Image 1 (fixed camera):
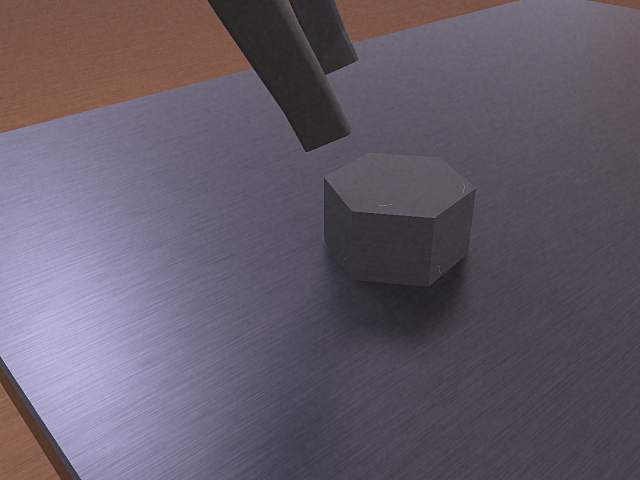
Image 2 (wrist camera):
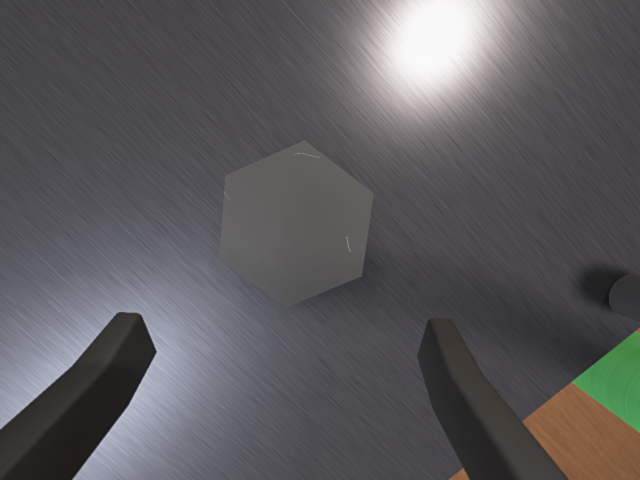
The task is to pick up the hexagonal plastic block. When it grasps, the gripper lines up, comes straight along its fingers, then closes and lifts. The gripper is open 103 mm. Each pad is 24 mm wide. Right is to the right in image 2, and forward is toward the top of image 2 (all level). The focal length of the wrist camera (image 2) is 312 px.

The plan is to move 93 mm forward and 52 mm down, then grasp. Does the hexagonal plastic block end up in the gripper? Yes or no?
No
